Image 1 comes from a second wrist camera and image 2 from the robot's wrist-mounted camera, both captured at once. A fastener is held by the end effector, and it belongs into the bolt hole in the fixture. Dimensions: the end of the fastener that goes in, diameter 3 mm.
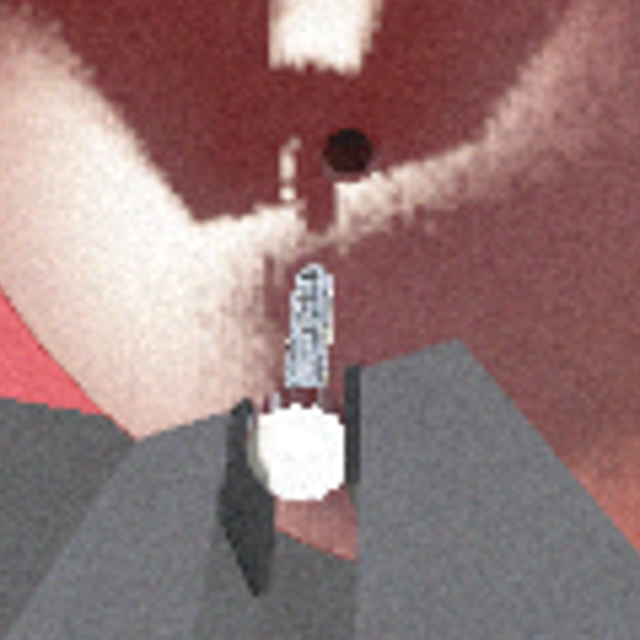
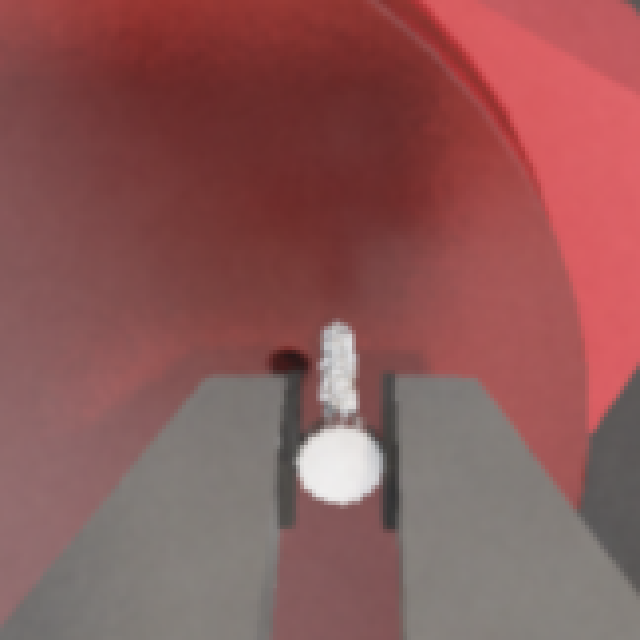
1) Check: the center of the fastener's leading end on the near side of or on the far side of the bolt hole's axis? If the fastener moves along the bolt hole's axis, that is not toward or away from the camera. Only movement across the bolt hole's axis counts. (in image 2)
near side
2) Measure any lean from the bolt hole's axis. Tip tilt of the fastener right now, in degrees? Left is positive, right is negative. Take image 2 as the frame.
+2°
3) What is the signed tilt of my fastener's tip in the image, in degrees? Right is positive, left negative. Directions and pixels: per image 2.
-2°
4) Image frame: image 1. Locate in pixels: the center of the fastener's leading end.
x=314, y=282
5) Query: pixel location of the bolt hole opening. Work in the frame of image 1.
x=348, y=155
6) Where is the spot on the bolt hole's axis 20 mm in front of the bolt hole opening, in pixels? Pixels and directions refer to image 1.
x=353, y=254
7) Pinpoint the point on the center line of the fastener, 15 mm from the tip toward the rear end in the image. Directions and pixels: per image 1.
x=306, y=369
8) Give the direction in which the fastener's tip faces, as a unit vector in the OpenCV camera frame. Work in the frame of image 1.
[0.02, -0.30, 0.95]
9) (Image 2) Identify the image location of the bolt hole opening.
x=288, y=368
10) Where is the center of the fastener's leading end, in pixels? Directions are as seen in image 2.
x=336, y=336
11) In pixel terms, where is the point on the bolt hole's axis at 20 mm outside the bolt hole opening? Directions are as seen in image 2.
x=278, y=456
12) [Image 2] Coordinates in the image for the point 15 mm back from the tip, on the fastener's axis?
x=338, y=402
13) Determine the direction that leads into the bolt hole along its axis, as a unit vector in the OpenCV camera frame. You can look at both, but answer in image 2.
[0.00, -0.25, 0.97]
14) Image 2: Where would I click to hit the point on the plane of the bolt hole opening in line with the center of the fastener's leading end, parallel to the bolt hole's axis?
x=338, y=310
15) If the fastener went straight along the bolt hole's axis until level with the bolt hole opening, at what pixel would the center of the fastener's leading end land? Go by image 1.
x=314, y=247
